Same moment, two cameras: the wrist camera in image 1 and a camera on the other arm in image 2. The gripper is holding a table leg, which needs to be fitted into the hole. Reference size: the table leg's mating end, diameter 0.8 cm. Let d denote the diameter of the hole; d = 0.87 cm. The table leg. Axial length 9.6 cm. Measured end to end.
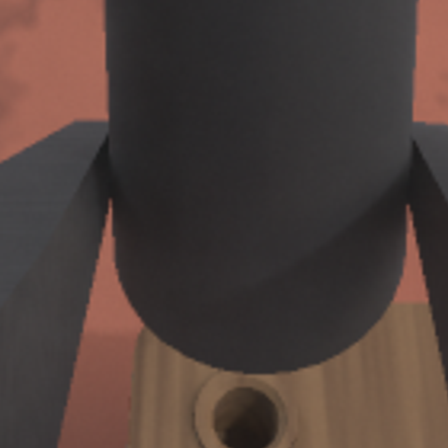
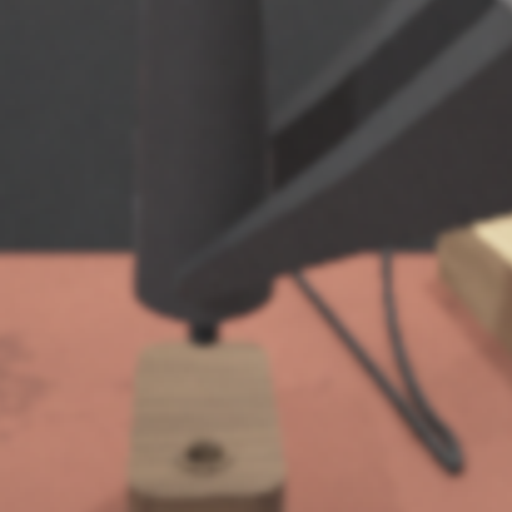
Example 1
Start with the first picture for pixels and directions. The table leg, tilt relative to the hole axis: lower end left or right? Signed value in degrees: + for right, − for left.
6
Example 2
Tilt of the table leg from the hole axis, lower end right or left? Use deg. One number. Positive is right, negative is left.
6
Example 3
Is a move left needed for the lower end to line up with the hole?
No
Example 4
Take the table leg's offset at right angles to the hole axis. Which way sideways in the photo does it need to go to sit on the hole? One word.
right
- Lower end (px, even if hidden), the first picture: (259, 296)
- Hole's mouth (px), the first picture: (246, 416)
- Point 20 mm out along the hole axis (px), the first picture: (262, 340)
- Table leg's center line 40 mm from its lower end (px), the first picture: (260, 69)
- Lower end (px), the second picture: (204, 338)
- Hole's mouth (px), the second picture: (204, 452)
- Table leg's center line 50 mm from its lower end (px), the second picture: (205, 127)
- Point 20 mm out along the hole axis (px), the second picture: (204, 374)
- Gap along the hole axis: 29.6 mm
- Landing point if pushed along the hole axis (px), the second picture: (203, 455)
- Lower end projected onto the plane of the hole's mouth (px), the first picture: (235, 415)
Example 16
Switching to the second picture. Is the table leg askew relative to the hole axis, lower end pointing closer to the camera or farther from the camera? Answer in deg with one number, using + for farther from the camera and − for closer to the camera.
6
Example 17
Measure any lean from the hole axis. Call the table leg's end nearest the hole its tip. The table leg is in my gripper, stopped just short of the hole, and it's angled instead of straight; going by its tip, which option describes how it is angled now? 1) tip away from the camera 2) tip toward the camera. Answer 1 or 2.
1
